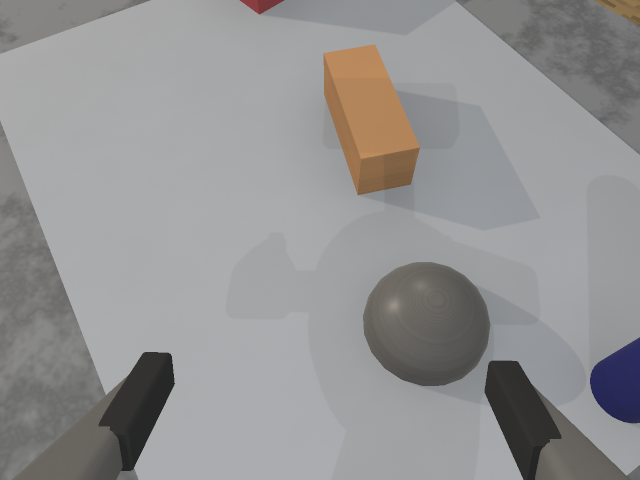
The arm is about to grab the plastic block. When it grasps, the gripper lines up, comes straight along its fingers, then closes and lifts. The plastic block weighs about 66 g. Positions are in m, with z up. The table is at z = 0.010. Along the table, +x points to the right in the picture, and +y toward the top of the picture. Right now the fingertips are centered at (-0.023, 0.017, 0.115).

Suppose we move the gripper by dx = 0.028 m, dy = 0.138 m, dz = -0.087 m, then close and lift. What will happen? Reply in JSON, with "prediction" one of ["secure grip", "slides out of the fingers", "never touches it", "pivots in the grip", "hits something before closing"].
{"prediction": "secure grip"}

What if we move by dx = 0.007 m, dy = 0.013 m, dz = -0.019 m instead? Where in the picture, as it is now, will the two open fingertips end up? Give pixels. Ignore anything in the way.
(221, 340) and (482, 346)

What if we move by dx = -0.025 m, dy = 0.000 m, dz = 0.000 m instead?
(68, 369) and (378, 376)
